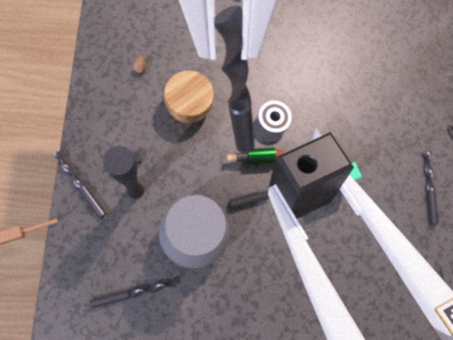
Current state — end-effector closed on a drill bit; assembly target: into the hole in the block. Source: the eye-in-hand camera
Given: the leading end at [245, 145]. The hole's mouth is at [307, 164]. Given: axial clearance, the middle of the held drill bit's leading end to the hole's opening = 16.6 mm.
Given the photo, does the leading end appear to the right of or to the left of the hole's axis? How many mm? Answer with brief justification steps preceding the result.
Leading end at [245, 145], hole at [307, 164]
Gap along the axis ≈ 16.6 mm
Pushed straight in, it lands at [244, 158]
Its miss has a component of 62.3 px to the left
Scale that way ≈ 1.83 px/mm
Offset = 62.3 / 1.83 = 34.0 mm
=> 34.0 mm left
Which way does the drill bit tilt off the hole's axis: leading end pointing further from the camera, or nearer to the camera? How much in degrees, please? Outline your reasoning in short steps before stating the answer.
Leading end at [245, 145]
50 mm back along its center line: [238, 96]
If it were straight, that would be at [249, 90]
The difference has a component of 7.3 px nearer to the camera
At about 2.11 px/mm, that's 7.3 / 2.11 = 3.5 mm
Its back end leans asin(3.5 / 50) = 4° that way, so its leading end points further from the camera
=> 4 degrees further
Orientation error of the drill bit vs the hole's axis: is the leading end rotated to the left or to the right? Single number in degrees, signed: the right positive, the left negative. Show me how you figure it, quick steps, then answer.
Leading end at [245, 145]
50 mm back along its center line: [238, 96]
If it were straight, that would be at [249, 90]
The difference has a component of 9.0 px to the left
At about 2.45 px/mm, that's 9.0 / 2.45 = 3.7 mm
Its back end leans asin(3.7 / 50) = 4° that way, so its leading end points to the right
=> +4
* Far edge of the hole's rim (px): [308, 156]
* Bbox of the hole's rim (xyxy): [298, 155, 316, 172]
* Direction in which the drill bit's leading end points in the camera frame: [0.10, 0.34, 0.93]
